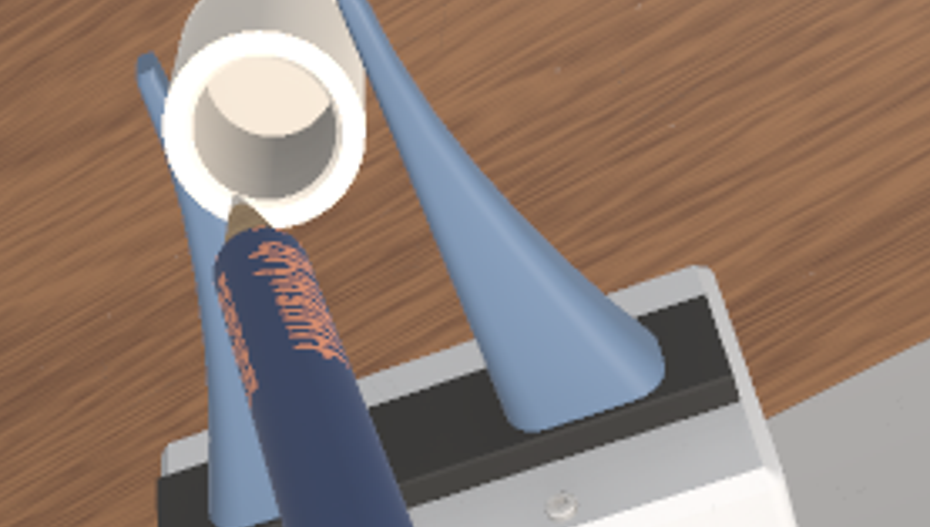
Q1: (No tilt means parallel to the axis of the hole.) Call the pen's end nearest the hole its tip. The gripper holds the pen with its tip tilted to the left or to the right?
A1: The tip is tilted to the left.
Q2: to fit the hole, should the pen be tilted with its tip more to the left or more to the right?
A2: right
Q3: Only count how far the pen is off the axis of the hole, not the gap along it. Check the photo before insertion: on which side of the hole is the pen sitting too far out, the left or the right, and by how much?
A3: The left, 2.4 mm
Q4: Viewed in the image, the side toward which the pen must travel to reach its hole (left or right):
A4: Right
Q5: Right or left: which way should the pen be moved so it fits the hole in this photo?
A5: right
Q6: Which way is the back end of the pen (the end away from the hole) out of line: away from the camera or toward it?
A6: Toward it
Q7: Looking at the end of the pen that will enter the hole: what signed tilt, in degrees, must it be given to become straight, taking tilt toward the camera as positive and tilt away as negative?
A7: 2°
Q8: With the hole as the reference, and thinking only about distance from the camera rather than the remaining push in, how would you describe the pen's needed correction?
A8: Closer to the camera
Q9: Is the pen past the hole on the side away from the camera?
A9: Yes
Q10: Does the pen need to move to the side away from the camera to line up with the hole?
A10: No
